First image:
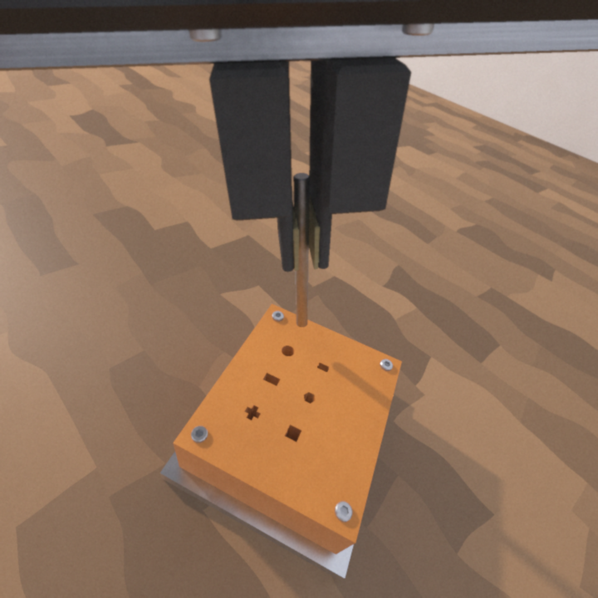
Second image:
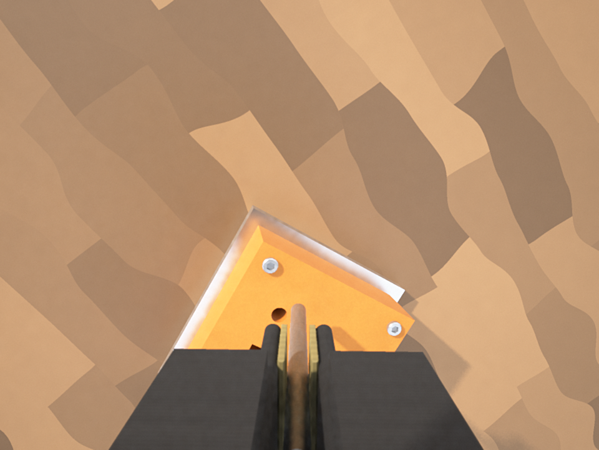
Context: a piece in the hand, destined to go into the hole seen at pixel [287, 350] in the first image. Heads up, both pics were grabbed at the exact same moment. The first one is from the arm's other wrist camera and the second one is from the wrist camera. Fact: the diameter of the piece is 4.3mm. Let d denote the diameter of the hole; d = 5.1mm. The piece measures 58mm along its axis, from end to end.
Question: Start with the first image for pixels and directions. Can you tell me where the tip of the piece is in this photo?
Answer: (301, 323)

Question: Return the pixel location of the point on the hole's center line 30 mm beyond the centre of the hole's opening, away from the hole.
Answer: (301, 298)

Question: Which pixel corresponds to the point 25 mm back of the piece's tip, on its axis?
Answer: (301, 273)

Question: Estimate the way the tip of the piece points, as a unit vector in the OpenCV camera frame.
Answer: [0.01, 0.71, 0.70]

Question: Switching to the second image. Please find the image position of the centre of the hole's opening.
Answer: (279, 315)

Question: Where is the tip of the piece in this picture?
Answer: (298, 310)

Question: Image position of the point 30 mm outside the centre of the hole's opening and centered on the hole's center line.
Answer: (293, 369)

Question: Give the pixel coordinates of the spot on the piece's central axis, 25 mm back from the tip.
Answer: (298, 352)

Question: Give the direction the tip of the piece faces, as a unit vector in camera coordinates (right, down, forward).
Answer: [0.01, -0.17, 0.98]

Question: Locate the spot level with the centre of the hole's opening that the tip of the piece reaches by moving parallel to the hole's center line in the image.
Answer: (293, 296)

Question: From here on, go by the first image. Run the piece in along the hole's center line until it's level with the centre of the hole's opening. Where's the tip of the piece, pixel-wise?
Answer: (297, 338)

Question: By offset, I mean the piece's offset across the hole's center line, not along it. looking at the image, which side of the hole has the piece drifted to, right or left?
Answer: right

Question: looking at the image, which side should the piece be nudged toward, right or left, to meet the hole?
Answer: left

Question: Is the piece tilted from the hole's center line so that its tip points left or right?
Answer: Right

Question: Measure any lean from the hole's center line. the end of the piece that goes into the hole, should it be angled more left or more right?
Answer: left

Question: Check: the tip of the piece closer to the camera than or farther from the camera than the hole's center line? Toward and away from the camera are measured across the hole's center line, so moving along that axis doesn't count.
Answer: Farther

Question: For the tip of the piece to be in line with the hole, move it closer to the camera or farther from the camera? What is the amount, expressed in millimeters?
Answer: 7 mm closer

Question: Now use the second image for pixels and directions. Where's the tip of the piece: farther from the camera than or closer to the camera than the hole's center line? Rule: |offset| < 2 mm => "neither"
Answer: Closer

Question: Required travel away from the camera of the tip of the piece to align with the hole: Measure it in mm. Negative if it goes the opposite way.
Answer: 4
